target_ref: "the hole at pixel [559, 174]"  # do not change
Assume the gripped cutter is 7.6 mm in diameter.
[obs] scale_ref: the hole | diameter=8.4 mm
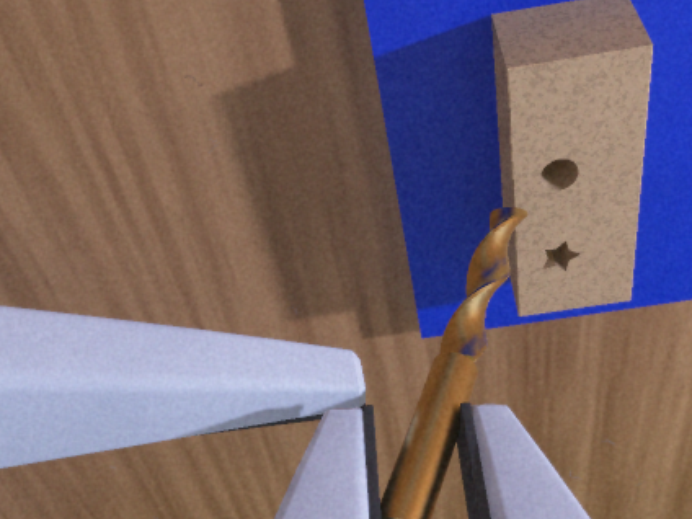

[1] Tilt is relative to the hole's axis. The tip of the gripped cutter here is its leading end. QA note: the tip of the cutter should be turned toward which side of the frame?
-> Left

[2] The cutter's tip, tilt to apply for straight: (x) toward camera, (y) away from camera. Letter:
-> x

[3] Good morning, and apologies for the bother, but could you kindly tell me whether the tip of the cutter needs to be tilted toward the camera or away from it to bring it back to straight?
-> Toward

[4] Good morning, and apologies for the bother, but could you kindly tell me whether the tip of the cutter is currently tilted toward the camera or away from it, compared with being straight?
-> Away

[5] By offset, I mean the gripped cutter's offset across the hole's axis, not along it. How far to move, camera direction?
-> 15.4 mm away from the camera.

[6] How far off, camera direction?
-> 15.4 mm too close to the camera.

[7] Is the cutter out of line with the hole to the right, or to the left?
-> left

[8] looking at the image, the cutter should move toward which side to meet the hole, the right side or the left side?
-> the right side

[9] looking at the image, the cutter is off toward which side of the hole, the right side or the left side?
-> the left side
